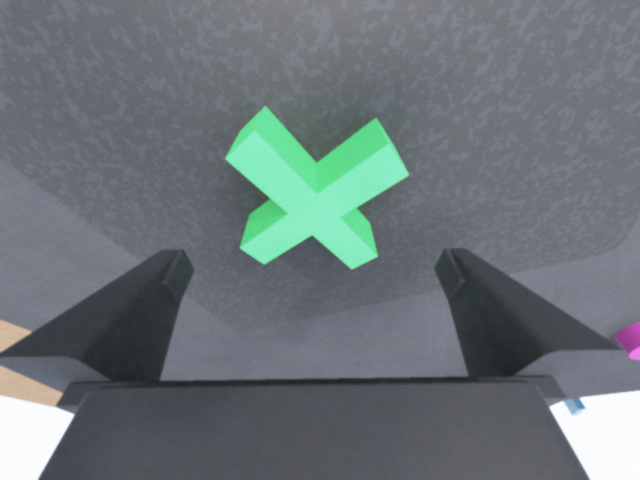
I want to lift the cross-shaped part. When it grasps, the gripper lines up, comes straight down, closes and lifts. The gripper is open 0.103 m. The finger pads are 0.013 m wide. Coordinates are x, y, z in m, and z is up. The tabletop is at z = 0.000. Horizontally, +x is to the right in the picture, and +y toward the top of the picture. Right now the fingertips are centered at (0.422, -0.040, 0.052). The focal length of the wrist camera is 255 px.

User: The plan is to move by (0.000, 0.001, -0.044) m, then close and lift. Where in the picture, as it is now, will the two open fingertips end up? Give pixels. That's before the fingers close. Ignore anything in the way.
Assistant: (218, 196) and (410, 196)

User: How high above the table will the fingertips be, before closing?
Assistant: 0.007 m

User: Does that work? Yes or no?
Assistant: Yes
